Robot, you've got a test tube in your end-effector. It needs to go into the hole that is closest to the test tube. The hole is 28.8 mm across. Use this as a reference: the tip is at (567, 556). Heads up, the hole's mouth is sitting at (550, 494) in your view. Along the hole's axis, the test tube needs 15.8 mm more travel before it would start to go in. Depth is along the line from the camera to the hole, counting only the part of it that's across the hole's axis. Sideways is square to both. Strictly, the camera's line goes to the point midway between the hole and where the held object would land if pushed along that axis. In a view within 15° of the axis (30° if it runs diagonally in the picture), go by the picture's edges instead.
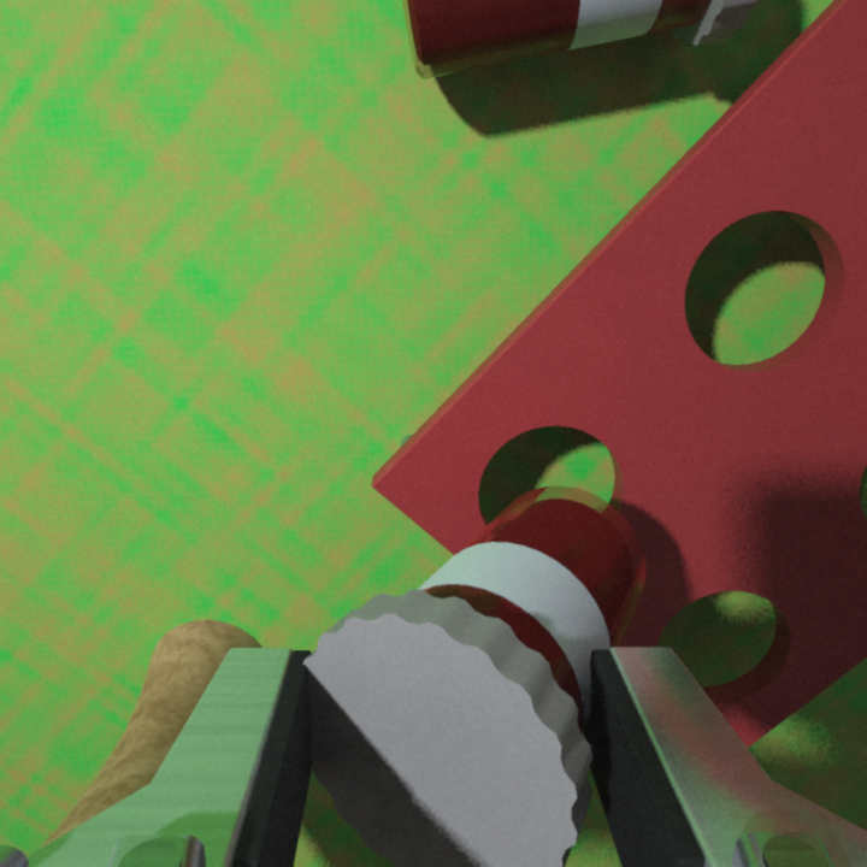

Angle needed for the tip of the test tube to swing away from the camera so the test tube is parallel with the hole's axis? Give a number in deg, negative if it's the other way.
-16
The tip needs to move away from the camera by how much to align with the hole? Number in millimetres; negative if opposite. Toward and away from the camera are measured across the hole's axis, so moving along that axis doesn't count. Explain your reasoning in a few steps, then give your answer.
Tip at (567, 556), hole at (550, 494)
Gap along the axis ≈ 15.8 mm
Pushed straight in, it lands at (550, 517)
Its miss has a component of 20.7 px away from the camera
Scale that way ≈ 4.55 px/mm
Offset = 20.7 / 4.55 = 4.5 mm
Answer: -4.5
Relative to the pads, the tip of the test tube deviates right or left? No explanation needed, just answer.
Right
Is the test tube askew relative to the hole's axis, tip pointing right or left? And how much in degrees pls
Right, 25 deg
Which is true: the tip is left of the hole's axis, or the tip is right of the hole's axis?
Left
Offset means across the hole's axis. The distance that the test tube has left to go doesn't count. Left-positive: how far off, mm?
2.0 mm
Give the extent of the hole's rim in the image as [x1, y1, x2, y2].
[478, 426, 623, 559]
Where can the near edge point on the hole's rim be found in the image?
(522, 433)
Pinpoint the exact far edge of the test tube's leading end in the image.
(589, 620)
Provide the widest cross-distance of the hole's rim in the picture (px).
146 px
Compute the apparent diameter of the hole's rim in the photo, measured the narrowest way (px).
131 px
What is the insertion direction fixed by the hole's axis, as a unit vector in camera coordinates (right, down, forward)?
[-0.01, -0.29, 0.96]
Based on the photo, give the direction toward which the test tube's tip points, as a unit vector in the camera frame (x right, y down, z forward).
[0.48, -0.22, 0.85]
